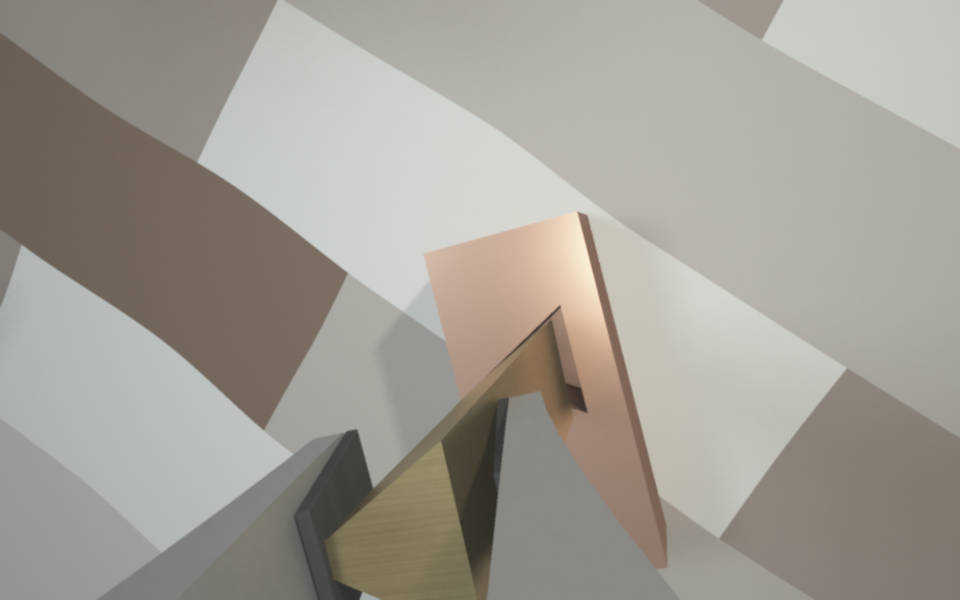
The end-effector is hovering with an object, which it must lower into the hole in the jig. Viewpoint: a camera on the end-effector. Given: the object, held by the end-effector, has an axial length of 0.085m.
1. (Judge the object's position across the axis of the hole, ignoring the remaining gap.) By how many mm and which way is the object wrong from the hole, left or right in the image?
1.7 mm left
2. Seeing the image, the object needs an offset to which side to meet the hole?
The right
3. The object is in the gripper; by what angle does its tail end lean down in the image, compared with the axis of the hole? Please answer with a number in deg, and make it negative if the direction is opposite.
+2.4
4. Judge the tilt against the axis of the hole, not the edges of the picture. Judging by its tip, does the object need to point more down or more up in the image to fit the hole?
down
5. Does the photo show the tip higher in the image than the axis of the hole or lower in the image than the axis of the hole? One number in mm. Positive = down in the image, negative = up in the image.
+1.5
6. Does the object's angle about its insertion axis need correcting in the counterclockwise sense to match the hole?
Yes.
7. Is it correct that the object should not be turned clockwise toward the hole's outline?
Yes
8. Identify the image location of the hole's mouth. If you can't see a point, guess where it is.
(542, 366)
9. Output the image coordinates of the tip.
(533, 374)
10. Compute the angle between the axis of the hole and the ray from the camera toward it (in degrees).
13.0
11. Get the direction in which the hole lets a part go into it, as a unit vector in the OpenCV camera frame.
[0.23, -0.08, 0.97]
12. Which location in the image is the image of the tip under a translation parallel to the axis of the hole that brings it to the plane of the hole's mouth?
(535, 372)
